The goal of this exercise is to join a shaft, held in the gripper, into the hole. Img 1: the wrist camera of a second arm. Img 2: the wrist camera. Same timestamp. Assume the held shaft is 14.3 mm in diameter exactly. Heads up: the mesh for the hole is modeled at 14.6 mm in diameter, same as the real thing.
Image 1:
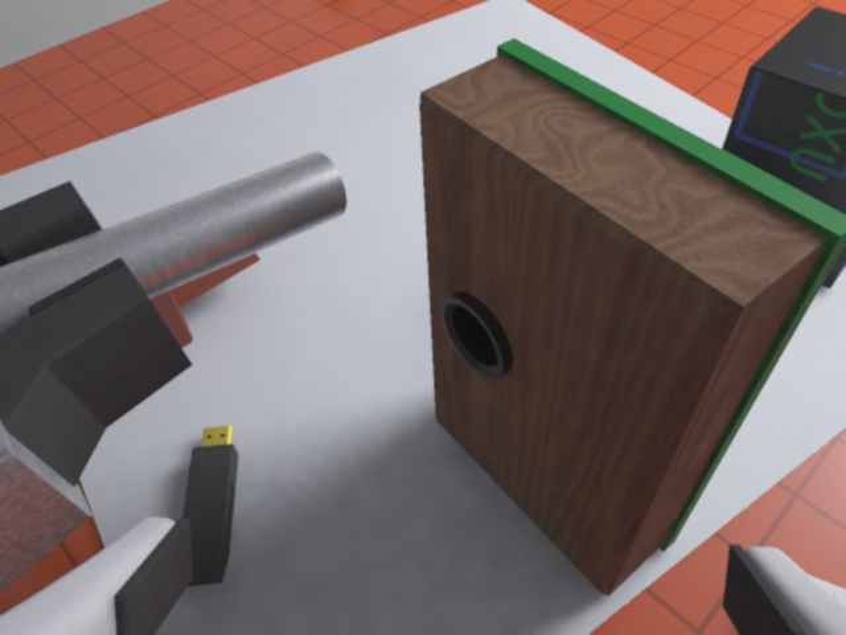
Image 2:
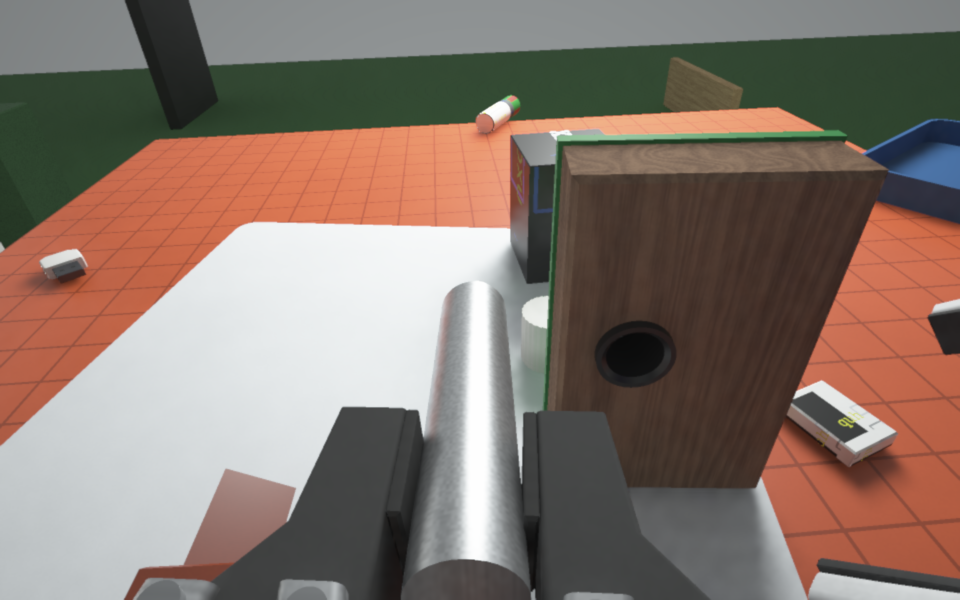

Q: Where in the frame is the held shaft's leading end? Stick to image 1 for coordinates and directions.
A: [326, 184]

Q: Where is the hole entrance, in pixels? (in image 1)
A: [470, 339]

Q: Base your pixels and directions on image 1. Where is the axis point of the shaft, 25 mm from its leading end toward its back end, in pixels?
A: [219, 227]

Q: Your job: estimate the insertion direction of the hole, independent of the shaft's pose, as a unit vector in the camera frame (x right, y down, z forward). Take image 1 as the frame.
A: [0.78, -0.49, 0.39]

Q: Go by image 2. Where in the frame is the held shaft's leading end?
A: [473, 310]

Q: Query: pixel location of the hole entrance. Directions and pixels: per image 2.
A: [636, 358]

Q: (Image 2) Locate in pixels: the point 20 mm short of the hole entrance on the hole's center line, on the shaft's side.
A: [655, 418]

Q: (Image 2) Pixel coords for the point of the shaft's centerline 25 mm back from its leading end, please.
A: [472, 375]

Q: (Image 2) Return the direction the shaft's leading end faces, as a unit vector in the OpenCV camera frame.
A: [0.00, -0.45, 0.89]

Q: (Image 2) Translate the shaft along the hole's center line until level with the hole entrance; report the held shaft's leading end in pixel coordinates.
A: [474, 295]

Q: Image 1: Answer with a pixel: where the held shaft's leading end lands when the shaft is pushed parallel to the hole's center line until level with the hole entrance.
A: [350, 172]

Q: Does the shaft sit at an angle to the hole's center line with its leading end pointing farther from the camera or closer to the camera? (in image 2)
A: Farther

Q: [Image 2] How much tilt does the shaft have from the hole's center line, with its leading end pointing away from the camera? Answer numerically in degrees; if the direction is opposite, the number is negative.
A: 7

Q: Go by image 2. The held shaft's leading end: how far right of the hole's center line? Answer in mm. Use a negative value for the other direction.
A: -36.0

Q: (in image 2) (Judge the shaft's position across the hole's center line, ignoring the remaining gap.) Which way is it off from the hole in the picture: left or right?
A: Left

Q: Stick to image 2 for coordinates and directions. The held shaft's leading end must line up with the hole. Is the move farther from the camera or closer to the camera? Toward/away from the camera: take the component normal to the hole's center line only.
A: Farther

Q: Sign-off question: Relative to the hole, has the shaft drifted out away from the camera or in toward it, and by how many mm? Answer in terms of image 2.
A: In toward the camera, 25.6 mm

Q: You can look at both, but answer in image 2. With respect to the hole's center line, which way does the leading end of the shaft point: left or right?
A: Left

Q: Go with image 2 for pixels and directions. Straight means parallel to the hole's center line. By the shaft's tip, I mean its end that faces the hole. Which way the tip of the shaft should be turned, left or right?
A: It should be turned to the right.

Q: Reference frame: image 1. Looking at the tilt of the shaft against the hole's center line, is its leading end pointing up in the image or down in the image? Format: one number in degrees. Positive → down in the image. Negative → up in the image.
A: 3

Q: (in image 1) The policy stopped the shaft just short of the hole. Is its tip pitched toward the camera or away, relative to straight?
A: Its tip is pitched away from the camera.

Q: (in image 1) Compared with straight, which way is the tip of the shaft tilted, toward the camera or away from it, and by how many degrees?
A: Away from the camera, 7°
